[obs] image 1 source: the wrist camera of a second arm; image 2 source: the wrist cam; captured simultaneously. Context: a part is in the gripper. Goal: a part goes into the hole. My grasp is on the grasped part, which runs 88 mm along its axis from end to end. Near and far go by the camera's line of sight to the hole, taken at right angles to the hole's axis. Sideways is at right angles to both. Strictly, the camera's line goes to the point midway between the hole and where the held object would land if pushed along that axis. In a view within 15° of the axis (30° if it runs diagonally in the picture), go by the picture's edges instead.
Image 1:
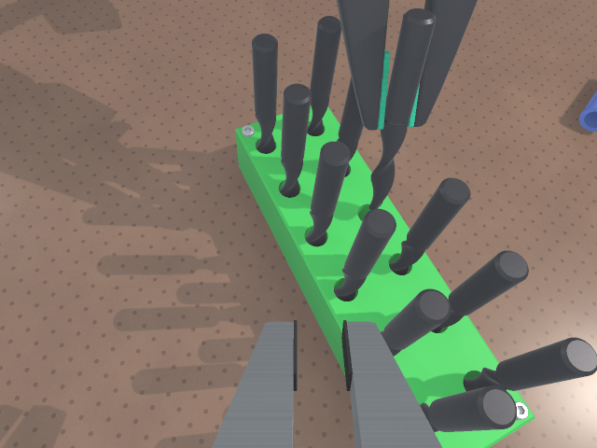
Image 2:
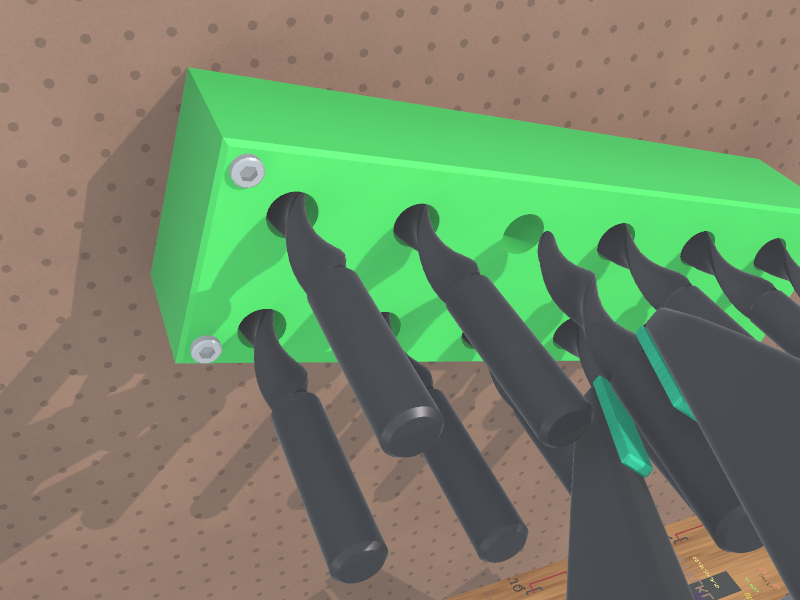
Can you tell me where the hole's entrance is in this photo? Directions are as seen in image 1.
(368,213)
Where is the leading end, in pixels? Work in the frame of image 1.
(376,203)
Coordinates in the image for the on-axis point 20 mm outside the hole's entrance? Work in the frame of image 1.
(378,192)
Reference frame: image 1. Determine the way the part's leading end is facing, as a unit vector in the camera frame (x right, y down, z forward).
[-0.02, 0.65, 0.76]
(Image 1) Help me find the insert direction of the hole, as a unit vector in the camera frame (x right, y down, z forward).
[-0.06, 0.46, 0.89]
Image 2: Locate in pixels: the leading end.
(547,250)
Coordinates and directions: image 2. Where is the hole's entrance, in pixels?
(523,234)
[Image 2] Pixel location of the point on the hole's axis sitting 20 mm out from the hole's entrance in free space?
(566,281)
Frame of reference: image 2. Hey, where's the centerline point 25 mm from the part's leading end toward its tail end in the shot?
(587,306)
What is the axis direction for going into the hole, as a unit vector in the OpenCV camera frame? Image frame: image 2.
[-0.37, -0.57, 0.73]
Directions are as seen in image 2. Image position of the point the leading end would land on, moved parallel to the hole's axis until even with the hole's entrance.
(527,229)
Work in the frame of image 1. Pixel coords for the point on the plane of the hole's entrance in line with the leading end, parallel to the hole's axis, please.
(371,213)
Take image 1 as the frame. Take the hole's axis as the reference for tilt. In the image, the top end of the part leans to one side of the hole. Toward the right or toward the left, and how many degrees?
Toward the left, 7.8°
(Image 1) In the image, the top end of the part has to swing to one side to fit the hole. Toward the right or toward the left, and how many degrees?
Toward the right, 7.8°
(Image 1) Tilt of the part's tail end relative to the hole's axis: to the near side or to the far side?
far side
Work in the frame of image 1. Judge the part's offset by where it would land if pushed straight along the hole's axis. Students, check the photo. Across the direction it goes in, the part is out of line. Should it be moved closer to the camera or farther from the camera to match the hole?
Closer
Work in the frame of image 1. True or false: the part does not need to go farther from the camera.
True
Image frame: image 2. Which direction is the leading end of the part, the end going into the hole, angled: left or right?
right
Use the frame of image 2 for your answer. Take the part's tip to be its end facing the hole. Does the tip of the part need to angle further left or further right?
Further left
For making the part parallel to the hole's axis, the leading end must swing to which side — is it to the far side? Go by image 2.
no
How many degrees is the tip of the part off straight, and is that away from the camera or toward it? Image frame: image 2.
12.6°, away from the camera
